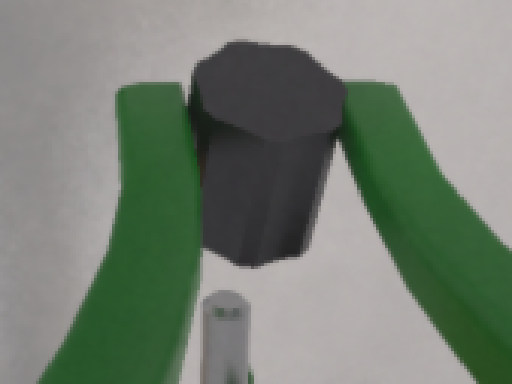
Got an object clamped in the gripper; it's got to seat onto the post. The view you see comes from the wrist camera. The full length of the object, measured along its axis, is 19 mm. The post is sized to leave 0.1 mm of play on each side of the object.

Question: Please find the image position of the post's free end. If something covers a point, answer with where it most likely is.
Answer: (226,299)

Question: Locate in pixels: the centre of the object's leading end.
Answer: (244,213)

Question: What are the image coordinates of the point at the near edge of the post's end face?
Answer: (226,309)

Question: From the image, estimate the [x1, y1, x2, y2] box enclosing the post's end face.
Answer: [209, 290, 244, 309]

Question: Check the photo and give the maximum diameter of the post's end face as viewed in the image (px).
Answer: 35 px

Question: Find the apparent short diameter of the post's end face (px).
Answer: 19 px

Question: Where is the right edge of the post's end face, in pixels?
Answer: (244,301)

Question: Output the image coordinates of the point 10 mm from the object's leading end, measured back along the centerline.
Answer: (257,149)

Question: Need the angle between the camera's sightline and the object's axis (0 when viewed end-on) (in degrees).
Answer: 45°

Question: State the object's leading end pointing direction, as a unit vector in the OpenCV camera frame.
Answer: [-0.06, 0.83, 0.56]

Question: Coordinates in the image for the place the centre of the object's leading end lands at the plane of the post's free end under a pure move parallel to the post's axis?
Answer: (241,298)

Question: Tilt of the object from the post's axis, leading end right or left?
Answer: Left

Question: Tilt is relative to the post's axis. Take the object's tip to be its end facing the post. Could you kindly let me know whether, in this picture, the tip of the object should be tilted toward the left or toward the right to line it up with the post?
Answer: The tip should be tilted toward the right.

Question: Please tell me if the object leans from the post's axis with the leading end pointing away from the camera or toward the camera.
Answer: Away

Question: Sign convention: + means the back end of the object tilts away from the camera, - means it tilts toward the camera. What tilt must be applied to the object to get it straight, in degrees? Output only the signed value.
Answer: +18
